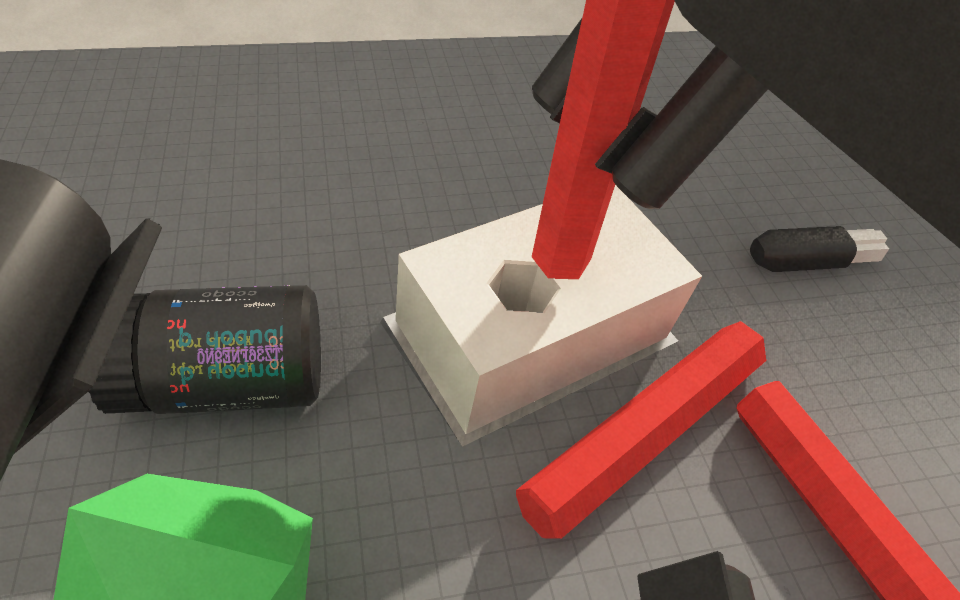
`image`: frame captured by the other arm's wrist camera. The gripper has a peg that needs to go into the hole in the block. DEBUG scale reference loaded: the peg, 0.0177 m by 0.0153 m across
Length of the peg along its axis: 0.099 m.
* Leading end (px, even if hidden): [560, 260]
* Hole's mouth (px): [523, 285]
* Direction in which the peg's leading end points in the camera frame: [-0.07, 0.58, 0.81]
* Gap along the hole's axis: 6 mm
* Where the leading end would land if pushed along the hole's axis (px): [556, 274]

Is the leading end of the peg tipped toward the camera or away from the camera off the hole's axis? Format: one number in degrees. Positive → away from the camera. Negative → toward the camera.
3

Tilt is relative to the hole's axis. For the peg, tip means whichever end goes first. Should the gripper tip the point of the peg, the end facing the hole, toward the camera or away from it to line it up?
Toward the camera

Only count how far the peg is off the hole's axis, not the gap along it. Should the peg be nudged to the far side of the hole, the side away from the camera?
No

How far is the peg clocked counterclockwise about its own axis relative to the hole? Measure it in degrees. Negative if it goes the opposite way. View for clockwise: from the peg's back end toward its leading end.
0

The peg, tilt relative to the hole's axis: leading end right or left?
Right

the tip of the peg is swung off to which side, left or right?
right
